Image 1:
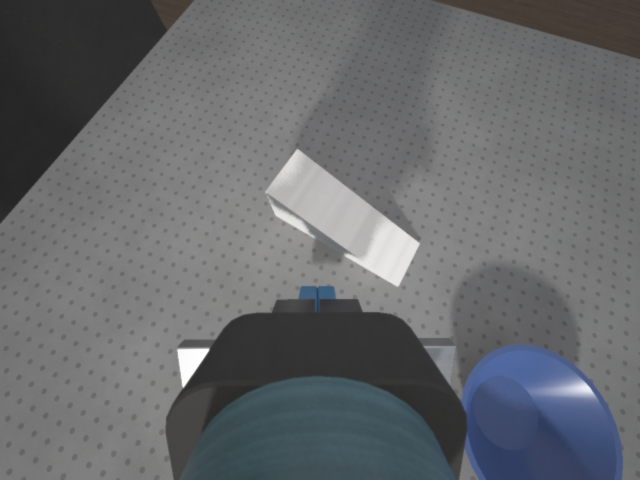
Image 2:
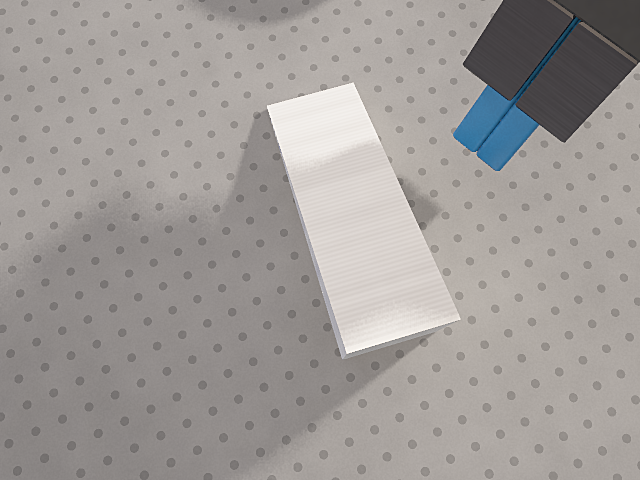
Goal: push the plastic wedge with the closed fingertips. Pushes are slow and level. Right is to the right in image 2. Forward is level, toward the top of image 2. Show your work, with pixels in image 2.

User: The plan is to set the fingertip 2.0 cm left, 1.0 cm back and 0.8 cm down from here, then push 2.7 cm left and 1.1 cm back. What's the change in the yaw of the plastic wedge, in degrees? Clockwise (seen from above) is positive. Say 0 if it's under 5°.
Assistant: Center of mass: (361, 243)
Path: (428, 178) to (364, 203)
Looking along the push, its line passes 1.6 cm right of the center of mass.
Pushing on the right turns it counterclockwise.
Answer: -21
